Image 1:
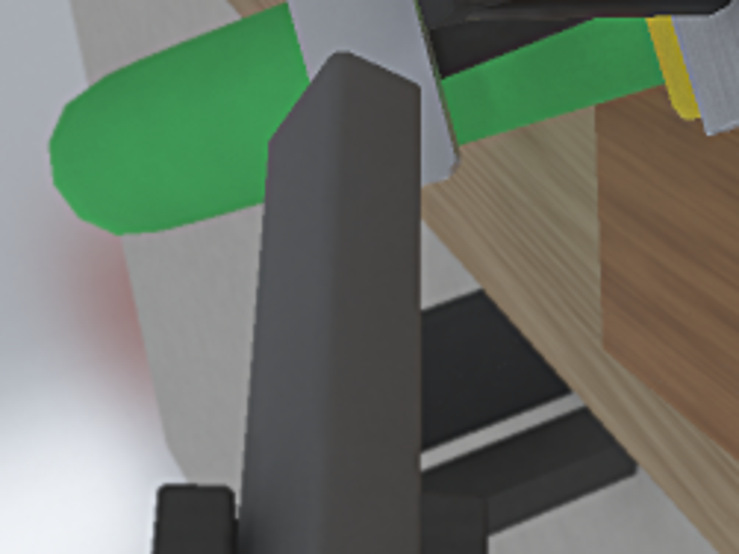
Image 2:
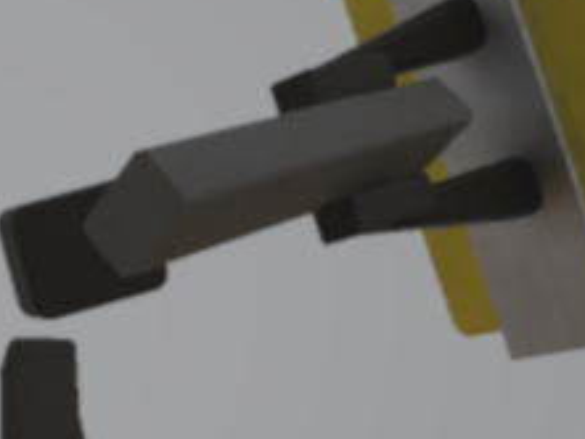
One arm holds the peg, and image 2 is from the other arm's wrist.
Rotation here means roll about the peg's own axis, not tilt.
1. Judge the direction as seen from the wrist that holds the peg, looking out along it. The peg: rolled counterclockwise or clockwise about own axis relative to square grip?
clockwise
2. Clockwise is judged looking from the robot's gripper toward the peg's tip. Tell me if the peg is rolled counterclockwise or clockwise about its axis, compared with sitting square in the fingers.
clockwise
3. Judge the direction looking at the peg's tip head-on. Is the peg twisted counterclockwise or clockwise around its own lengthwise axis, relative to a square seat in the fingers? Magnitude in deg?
counterclockwise, 27°
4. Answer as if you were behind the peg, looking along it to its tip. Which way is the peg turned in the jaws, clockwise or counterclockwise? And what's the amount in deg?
clockwise, 27°
